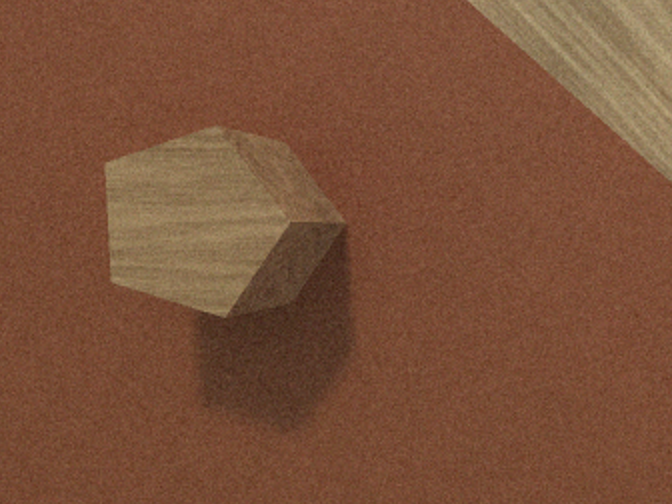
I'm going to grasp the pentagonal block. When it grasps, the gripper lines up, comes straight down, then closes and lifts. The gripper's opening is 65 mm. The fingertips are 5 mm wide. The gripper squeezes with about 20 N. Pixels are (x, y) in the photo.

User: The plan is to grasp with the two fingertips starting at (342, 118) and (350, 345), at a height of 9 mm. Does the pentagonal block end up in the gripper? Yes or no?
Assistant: No
